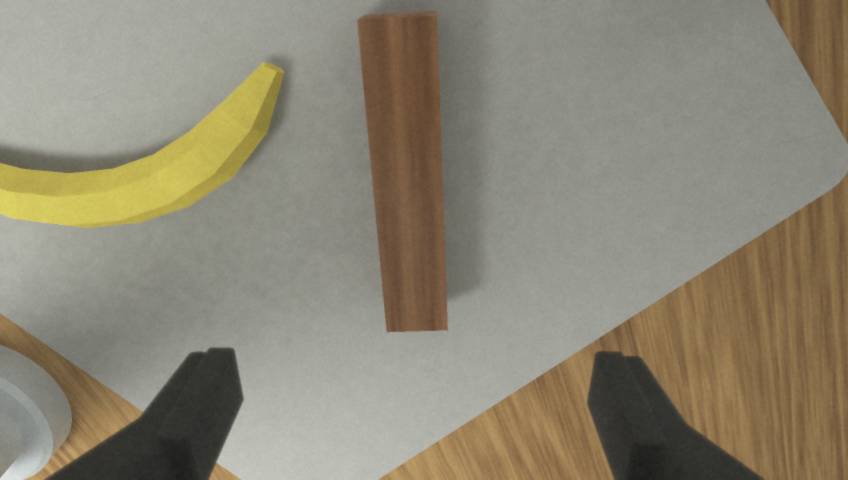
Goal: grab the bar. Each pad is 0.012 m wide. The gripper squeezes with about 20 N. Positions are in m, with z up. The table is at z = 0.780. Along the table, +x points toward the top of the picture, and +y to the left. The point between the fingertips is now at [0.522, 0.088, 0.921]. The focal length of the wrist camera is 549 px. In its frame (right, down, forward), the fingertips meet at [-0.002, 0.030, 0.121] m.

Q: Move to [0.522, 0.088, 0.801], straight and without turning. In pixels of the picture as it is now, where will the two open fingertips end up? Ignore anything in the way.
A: [330, 184] and [515, 185]

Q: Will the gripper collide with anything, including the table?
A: No.

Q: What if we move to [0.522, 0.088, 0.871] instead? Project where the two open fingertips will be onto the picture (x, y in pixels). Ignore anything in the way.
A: [292, 265] and [547, 267]

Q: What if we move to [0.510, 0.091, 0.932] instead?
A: [220, 455] and [585, 460]

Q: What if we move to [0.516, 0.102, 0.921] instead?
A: [183, 394] and [525, 398]

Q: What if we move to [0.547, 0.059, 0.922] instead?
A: [366, 281] and [760, 284]
